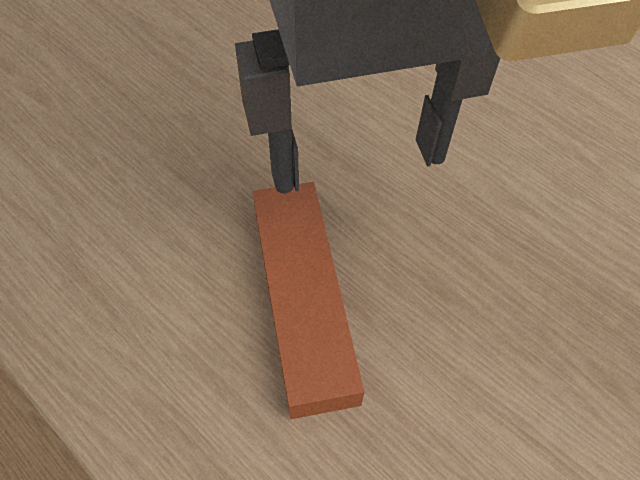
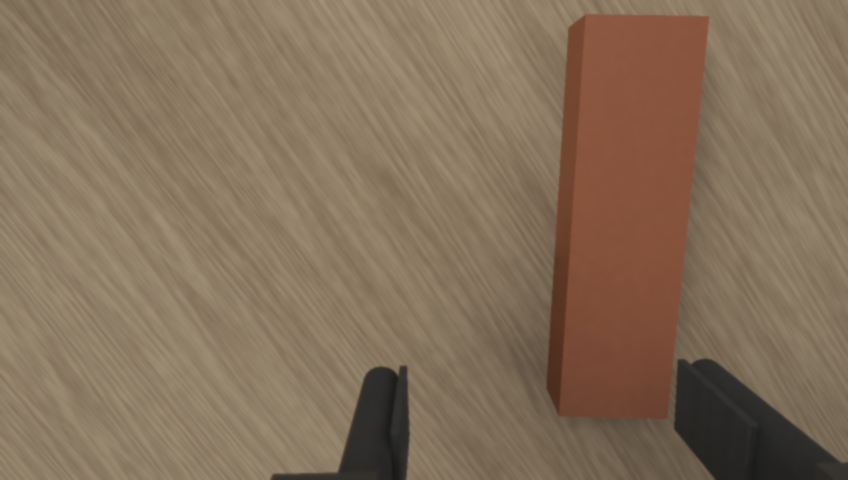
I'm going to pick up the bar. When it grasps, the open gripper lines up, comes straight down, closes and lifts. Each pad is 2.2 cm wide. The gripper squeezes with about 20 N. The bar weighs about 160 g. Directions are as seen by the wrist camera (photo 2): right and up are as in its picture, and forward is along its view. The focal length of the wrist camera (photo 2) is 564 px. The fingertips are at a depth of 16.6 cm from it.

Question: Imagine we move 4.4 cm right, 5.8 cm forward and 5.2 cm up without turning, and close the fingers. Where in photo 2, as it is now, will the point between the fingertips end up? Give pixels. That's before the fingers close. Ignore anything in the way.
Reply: [621, 225]

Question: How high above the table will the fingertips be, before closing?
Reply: 1.6 cm

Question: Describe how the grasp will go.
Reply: It's held firmly, and lifts cleanly.
